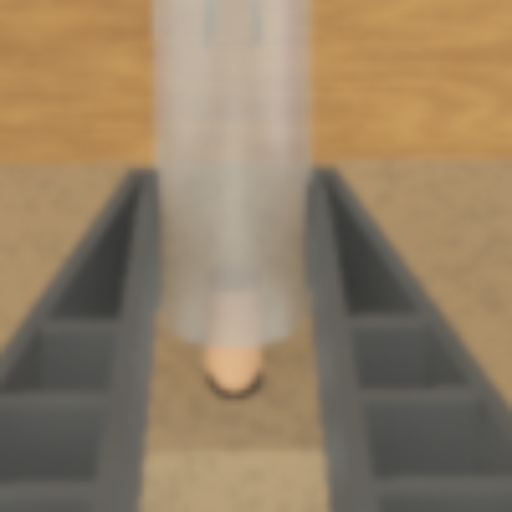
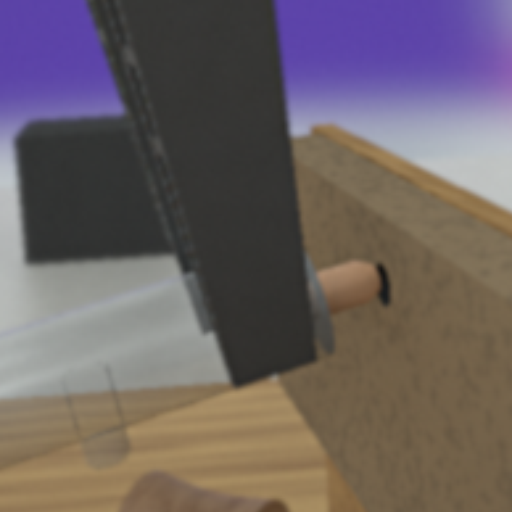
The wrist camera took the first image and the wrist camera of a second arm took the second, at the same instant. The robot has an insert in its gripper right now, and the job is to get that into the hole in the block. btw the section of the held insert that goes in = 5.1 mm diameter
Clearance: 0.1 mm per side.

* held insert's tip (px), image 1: [234, 380]
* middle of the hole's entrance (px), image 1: [235, 378]
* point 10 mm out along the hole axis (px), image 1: [234, 298]
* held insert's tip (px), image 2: [375, 277]
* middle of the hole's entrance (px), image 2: [382, 285]
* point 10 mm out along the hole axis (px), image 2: [302, 296]
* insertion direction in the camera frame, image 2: [0.97, -0.09, 0.24]
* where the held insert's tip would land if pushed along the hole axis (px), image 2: [382, 276]
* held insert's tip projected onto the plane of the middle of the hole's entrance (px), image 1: [234, 387]
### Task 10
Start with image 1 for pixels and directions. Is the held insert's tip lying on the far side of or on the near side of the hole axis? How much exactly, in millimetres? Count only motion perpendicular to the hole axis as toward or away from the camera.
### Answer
1.1 mm to the near side
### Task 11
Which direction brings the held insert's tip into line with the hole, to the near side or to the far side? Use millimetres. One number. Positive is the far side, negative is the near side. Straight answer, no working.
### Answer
1.1
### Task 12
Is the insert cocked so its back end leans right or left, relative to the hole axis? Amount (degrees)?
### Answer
0°
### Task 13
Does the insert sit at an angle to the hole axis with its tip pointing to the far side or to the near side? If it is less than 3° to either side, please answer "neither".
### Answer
near side
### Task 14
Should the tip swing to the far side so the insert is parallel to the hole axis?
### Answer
yes
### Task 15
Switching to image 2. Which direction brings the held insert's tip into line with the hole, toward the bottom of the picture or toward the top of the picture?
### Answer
down
